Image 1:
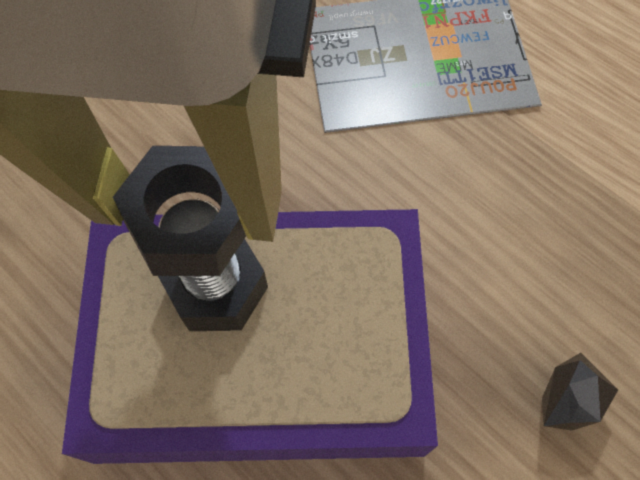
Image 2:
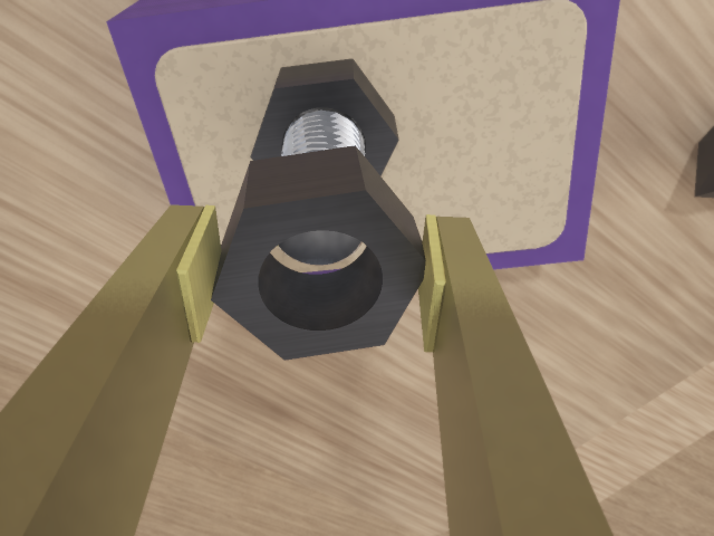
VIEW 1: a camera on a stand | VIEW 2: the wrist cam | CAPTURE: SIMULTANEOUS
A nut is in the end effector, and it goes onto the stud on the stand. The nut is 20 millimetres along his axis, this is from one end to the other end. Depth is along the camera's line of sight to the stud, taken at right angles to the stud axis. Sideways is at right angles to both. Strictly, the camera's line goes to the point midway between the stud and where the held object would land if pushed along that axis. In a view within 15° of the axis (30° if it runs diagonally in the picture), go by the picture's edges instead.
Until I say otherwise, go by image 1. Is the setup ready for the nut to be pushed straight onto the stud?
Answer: Not yet. Tilt the nut's tail end 3.9 degrees to the left and 2.3 degrees away from the viewer, pivoting on its leading end. Then slide it straight on.
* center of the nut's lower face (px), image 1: (189,224)
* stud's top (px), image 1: (190,227)
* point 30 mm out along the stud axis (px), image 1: (173,186)
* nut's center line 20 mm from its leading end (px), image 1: (183,198)
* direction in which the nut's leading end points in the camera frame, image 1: [-0.07, 0.39, 0.92]
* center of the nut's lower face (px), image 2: (317,230)
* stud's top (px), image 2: (317,226)
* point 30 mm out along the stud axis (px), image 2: (311,309)
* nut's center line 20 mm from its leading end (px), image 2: (321,282)
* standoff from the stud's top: 2 mm
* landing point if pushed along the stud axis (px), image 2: (317,225)
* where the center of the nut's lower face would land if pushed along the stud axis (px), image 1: (190,226)
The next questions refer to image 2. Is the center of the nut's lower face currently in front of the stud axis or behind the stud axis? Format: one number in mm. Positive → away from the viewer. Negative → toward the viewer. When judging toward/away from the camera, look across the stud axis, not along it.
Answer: 0
